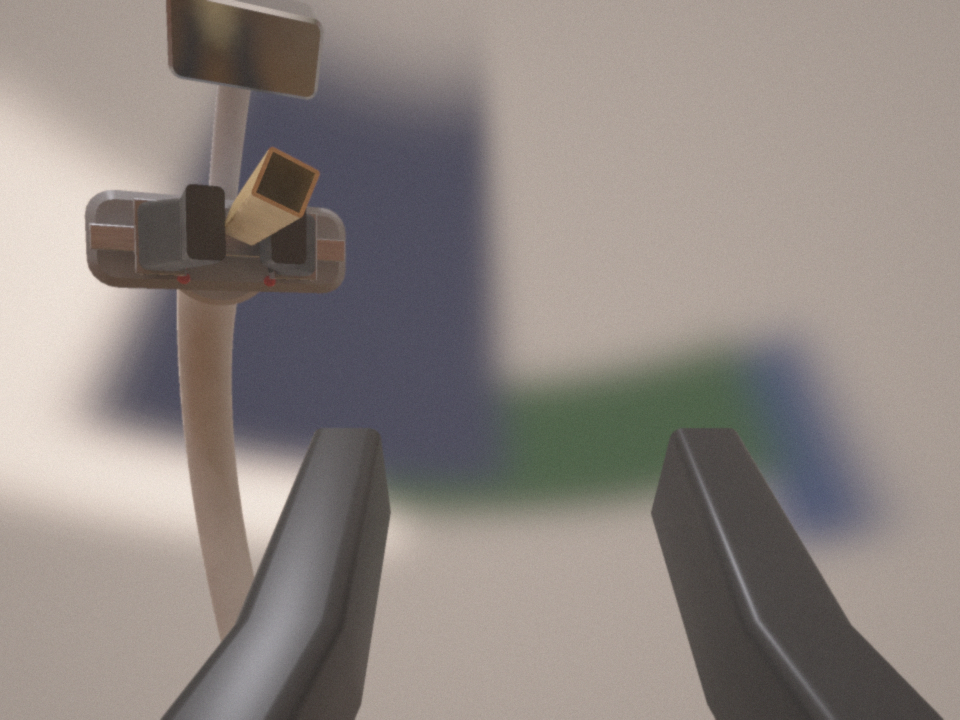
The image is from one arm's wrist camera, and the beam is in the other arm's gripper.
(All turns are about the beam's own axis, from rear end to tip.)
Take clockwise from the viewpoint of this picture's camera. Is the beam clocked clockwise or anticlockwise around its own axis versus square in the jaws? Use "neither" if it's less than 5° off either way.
clockwise
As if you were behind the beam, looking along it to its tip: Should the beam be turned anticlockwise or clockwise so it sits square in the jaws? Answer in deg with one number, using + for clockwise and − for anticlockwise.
22
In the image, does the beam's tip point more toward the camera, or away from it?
toward
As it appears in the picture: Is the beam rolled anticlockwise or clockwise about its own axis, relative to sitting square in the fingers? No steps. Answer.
clockwise
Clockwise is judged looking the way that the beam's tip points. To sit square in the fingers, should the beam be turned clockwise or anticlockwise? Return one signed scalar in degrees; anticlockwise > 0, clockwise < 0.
-22
